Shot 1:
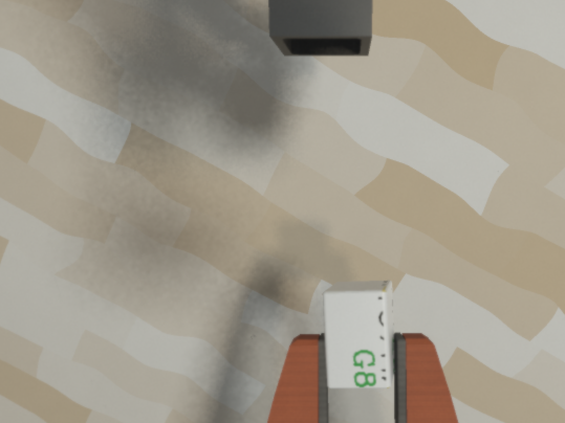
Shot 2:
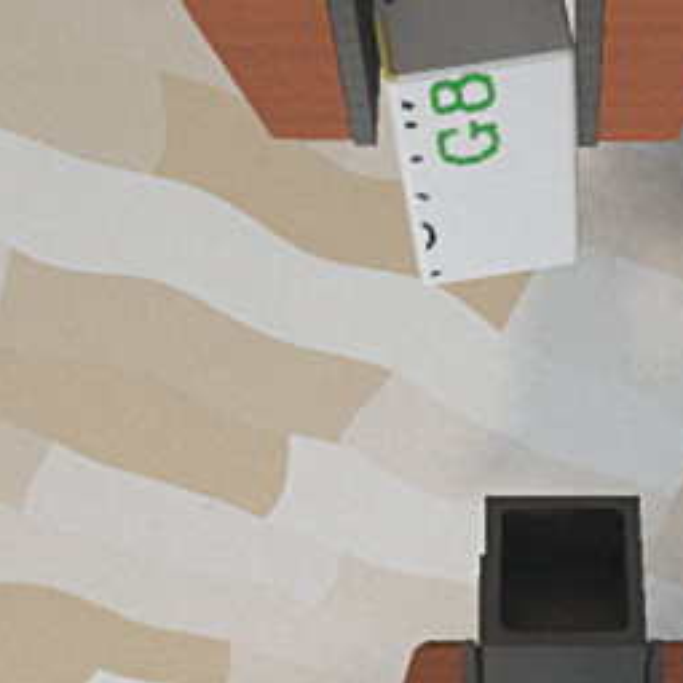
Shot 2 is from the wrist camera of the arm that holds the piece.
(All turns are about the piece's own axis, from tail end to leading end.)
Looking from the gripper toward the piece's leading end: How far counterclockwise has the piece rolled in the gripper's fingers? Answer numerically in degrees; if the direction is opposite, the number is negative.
9

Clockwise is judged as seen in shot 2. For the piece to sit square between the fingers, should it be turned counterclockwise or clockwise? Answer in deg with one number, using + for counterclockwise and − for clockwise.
-9

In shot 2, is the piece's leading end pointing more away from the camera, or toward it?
away
